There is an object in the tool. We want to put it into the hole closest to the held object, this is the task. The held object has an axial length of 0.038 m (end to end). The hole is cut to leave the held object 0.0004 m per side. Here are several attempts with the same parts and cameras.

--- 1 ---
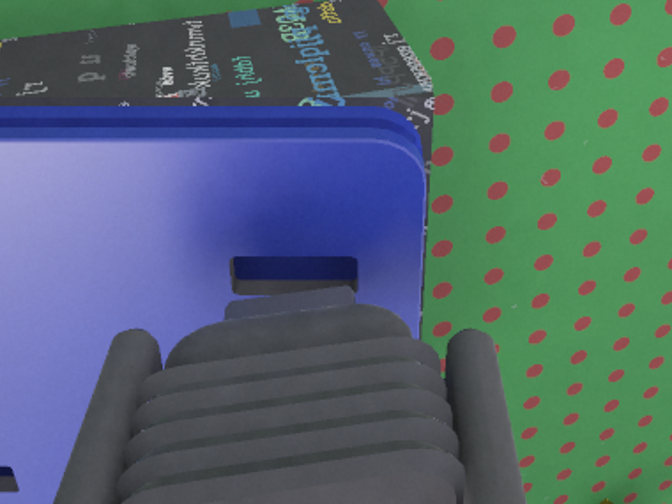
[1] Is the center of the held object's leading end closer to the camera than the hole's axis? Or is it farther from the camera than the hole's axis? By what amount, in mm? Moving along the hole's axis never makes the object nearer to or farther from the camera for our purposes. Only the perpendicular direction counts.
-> Farther, 2.3 mm
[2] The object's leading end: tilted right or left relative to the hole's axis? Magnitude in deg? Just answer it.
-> Left, 6°
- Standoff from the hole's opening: 5.4 mm

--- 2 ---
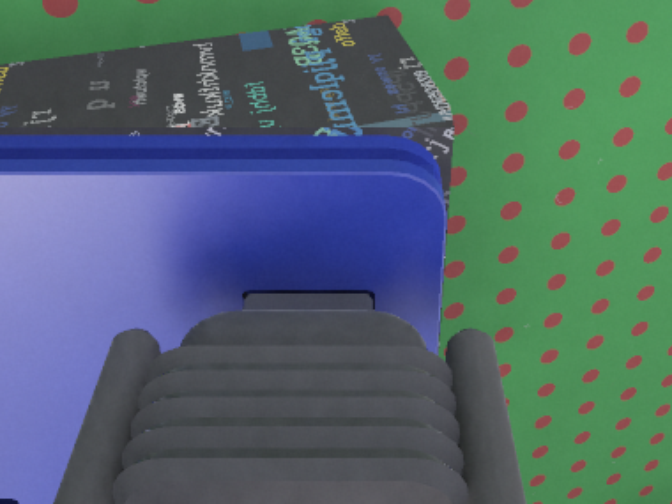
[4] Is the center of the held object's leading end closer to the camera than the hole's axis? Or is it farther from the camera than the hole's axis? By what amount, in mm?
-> 0.0 mm
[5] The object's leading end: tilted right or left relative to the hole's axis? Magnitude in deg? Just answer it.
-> 0°
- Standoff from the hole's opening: 0.2 mm

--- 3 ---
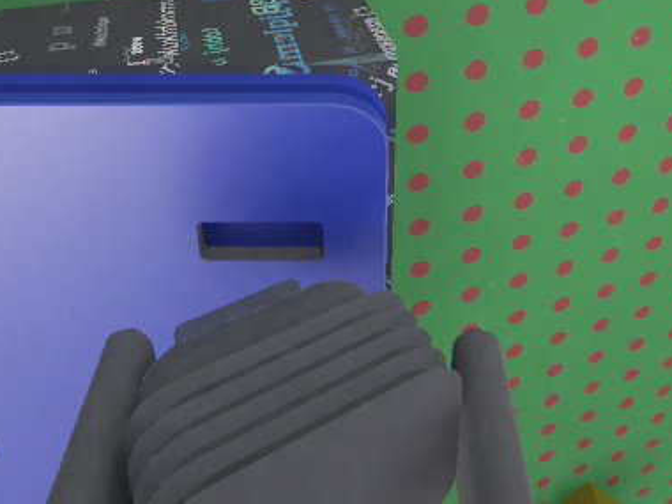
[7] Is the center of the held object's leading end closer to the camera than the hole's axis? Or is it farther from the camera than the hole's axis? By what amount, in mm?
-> Farther, 7.7 mm
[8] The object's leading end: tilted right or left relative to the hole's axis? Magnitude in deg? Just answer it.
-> Left, 28°
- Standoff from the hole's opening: 11.1 mm

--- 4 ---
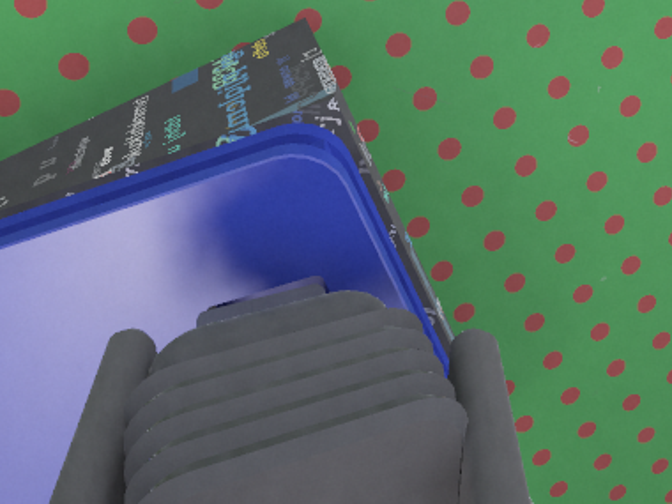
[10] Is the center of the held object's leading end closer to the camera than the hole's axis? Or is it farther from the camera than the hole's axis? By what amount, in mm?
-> Closer, 3.1 mm
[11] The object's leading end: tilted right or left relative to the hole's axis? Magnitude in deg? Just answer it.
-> Left, 19°
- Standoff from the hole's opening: 4.3 mm

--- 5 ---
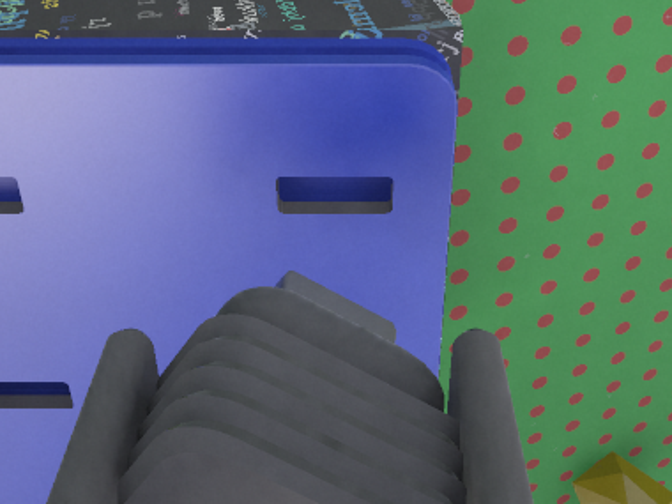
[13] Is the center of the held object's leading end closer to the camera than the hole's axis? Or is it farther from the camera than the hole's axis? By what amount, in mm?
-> Farther, 7.2 mm
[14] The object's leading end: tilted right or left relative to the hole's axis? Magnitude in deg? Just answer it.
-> Right, 8°
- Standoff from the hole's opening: 21.6 mm
